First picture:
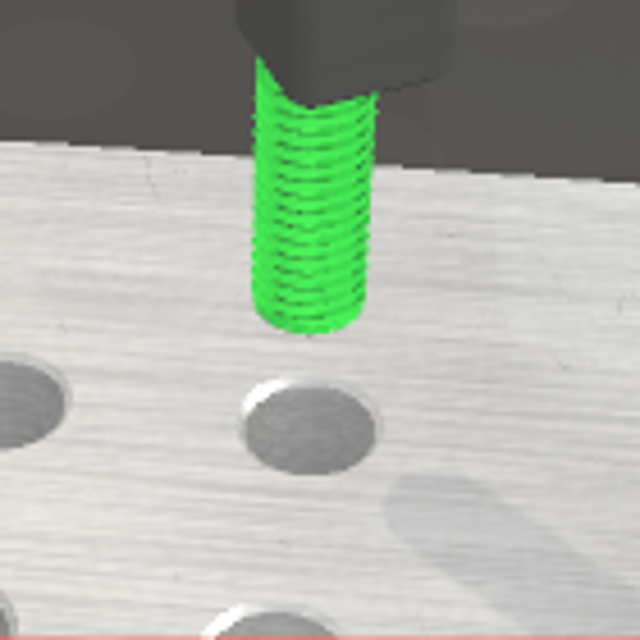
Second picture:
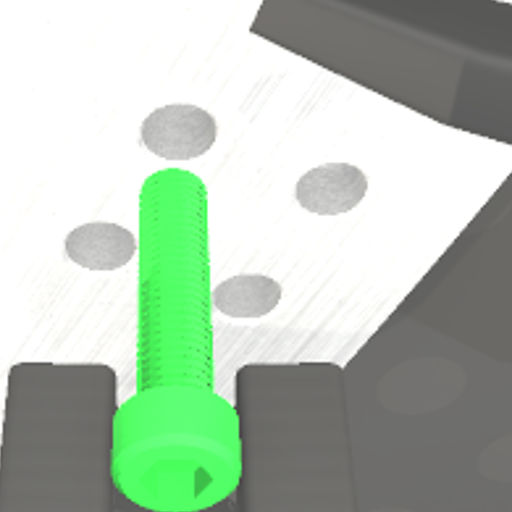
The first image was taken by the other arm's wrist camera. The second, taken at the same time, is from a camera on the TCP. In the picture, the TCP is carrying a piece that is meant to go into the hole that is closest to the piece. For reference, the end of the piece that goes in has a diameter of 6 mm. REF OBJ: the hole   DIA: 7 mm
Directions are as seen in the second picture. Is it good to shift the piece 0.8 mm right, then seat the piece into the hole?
Yes. It's already straight, so go ahead.
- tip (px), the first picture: [308, 301]
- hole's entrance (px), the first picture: [309, 424]
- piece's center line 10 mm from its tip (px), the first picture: [314, 143]
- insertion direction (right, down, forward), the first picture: [0.02, 0.76, 0.65]
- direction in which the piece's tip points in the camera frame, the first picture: [0.00, 0.78, 0.63]
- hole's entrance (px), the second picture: [179, 136]
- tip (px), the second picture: [173, 191]
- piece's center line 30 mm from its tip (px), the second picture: [176, 453]
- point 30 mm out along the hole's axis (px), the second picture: [192, 381]
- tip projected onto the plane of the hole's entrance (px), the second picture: [170, 134]
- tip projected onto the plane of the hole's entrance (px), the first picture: [306, 413]
